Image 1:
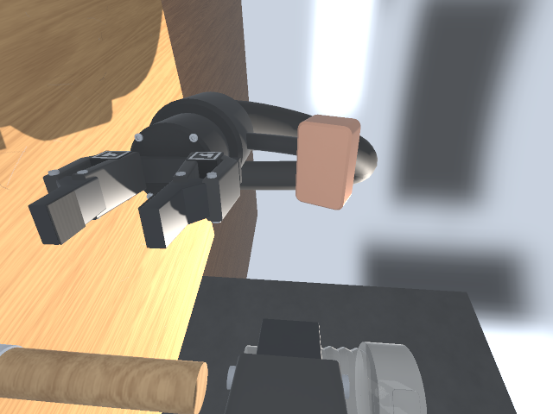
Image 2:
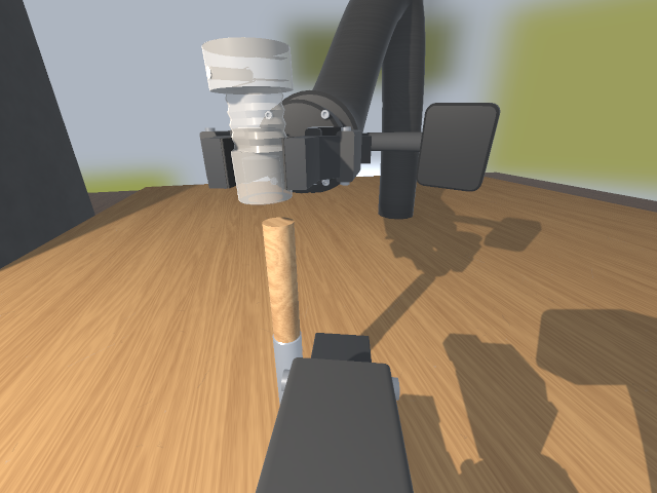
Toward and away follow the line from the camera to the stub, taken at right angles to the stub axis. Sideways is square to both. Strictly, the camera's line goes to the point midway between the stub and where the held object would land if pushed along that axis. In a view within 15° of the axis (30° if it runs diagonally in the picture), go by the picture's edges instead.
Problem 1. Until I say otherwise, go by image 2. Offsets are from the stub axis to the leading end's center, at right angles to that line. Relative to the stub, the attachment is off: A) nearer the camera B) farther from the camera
A
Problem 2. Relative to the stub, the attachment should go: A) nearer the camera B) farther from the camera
B
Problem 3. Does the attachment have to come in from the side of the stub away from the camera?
No
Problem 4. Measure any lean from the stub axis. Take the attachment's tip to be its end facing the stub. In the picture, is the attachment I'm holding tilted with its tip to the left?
No
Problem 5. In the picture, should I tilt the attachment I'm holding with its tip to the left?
Yes
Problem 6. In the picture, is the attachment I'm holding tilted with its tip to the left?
No
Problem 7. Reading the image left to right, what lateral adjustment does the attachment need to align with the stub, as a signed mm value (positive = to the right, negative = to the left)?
+4 mm
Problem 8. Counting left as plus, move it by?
-4 mm
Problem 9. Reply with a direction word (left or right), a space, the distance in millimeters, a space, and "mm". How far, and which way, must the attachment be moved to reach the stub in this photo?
right 4 mm
